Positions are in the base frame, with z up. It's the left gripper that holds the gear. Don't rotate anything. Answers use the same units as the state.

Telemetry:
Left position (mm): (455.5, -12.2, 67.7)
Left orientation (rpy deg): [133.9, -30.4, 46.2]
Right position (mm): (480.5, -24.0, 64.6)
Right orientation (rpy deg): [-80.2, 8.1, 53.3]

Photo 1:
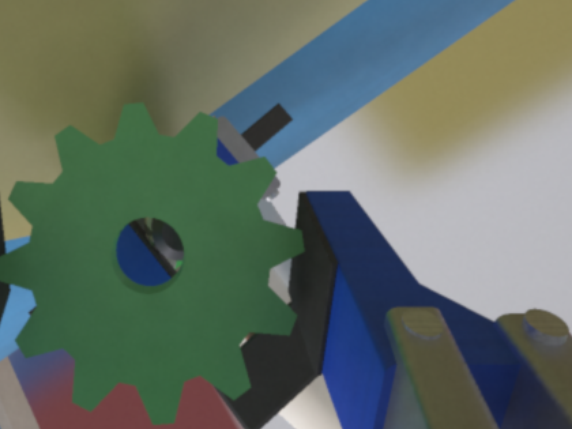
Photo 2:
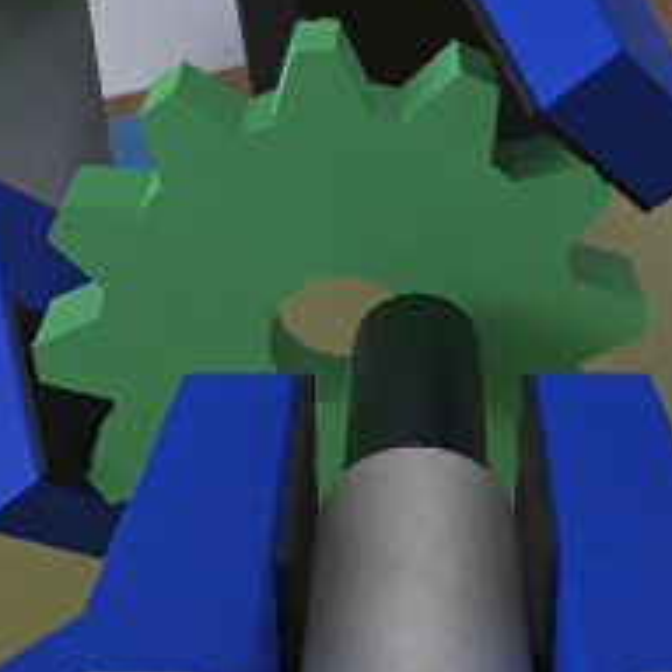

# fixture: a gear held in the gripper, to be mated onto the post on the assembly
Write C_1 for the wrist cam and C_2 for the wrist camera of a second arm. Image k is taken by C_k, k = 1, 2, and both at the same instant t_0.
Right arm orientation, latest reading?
[-80.2, 8.1, 53.3]
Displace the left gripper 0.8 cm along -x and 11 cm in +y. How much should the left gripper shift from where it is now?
(-8.0, 110.0, 0.0)
